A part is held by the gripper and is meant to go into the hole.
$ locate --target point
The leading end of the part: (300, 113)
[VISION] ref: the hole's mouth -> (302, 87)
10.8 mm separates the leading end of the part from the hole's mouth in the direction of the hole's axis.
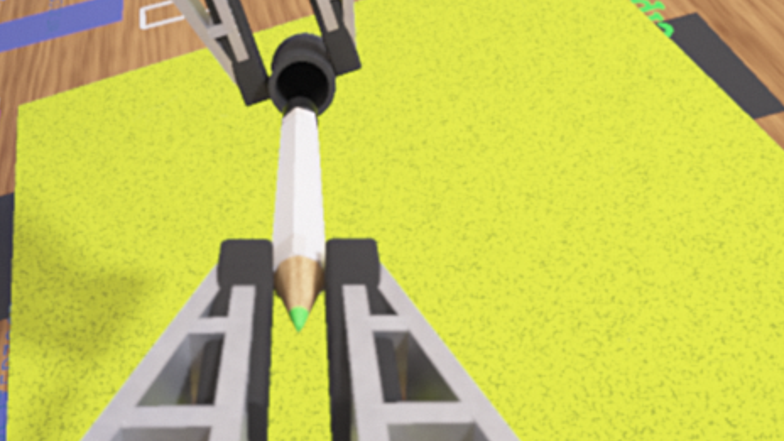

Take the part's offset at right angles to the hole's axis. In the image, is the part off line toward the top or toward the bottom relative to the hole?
Toward the bottom
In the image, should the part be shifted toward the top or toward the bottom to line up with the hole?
Toward the top
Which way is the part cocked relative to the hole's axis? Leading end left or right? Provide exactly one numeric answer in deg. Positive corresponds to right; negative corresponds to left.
-1.1
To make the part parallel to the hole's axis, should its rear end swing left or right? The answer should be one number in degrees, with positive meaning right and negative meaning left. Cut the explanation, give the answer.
-1.1
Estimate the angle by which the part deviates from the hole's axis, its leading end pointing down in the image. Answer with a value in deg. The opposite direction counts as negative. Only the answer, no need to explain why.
-3.7
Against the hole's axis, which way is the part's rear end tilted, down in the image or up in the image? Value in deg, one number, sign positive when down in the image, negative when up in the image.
3.7
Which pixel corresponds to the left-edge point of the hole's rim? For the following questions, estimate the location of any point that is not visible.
(274, 87)
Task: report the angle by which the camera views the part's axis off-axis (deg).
14.8°
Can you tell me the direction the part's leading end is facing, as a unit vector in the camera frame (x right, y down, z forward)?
[-0.03, -0.24, 0.97]
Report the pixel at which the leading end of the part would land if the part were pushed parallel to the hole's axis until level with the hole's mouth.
(300, 106)
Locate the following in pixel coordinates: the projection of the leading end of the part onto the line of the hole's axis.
(301, 94)
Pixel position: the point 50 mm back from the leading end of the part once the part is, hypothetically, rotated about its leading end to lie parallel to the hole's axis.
(295, 158)
